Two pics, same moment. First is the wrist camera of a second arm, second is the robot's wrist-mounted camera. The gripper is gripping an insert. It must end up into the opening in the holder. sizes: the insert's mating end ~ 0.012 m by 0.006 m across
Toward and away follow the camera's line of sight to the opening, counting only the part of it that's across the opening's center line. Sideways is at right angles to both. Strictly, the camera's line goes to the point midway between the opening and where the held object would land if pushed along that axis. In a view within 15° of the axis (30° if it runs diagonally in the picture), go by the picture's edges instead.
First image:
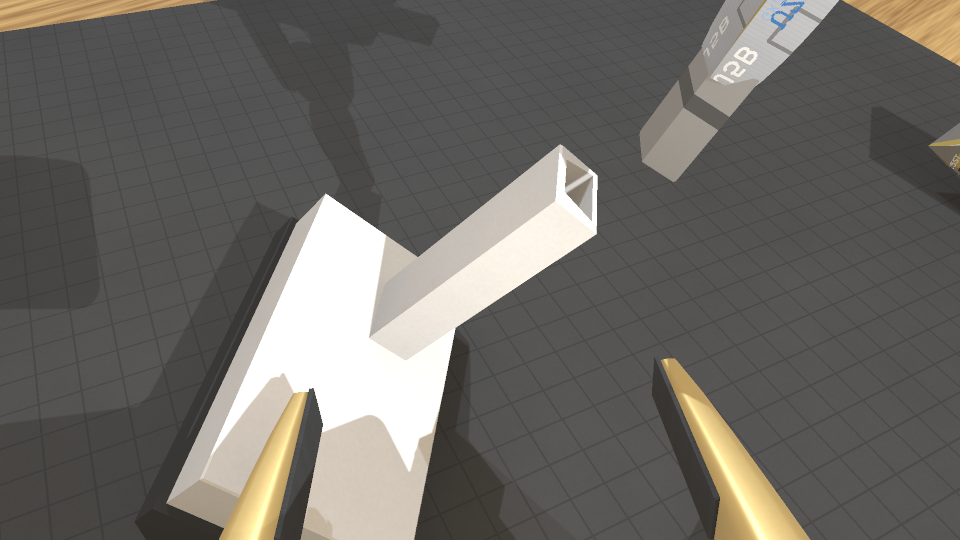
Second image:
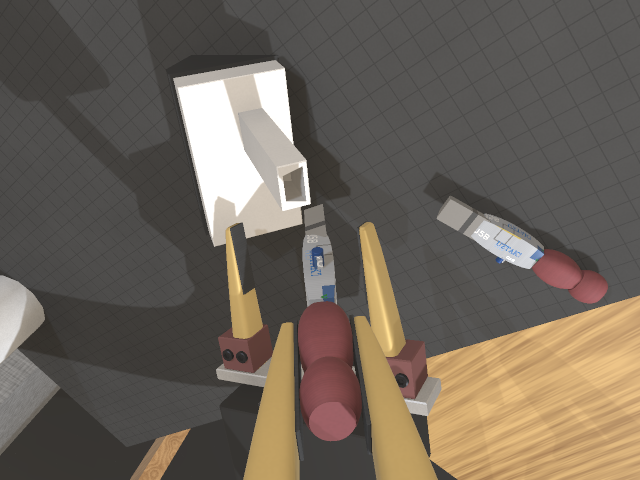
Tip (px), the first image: [655, 154]
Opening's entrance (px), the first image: [579, 186]
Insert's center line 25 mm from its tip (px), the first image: [757, 24]
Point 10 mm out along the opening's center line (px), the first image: [621, 155]
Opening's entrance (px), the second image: [294, 186]
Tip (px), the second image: [314, 220]
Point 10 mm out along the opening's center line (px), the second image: [303, 199]
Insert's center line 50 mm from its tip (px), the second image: [323, 323]
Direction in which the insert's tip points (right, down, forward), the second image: [-0.05, -0.51, 0.86]
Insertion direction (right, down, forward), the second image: [-0.34, -0.50, 0.80]
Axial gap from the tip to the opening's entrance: 16.3 mm
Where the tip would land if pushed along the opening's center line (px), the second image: [298, 198]
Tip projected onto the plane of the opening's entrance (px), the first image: [582, 206]
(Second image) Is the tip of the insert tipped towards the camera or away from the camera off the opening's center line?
Away
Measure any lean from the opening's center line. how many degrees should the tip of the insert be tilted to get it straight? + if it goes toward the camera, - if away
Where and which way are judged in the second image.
+10°
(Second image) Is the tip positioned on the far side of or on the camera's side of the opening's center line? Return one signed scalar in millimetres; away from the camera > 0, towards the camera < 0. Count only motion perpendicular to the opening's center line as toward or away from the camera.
4.7
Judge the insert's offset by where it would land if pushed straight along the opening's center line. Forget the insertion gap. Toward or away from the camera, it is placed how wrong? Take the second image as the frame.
Too far away from the camera
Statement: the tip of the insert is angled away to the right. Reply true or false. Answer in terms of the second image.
true
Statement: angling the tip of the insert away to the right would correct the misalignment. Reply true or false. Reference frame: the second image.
false
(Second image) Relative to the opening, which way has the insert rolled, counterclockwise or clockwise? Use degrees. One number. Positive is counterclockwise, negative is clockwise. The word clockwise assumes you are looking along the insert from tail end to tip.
-1
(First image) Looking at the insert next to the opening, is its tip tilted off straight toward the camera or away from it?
Its tip is tilted off away from the camera.
